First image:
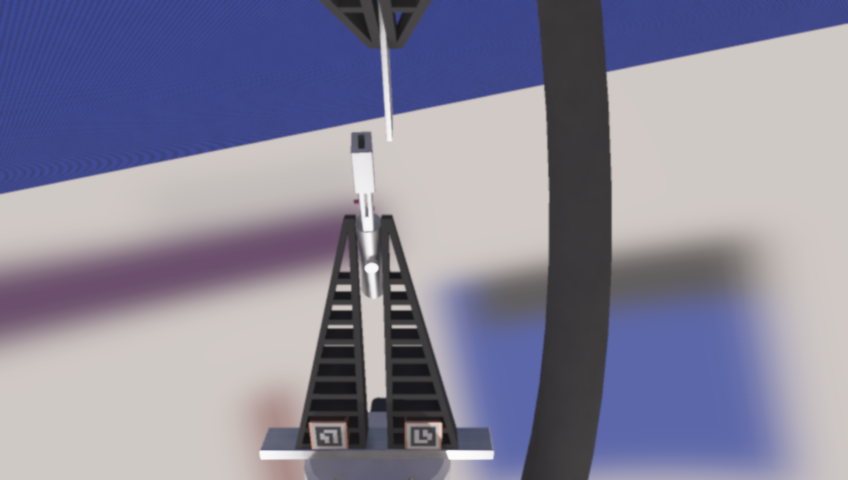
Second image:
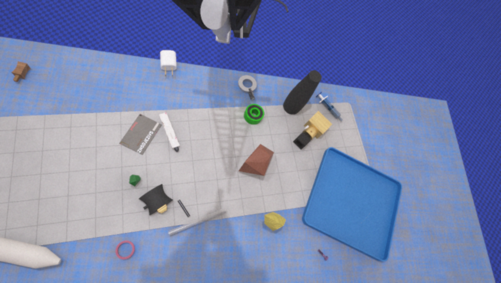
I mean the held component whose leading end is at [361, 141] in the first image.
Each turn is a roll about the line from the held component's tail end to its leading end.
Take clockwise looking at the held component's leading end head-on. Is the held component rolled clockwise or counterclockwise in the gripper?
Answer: Counterclockwise

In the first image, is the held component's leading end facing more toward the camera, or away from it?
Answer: Toward
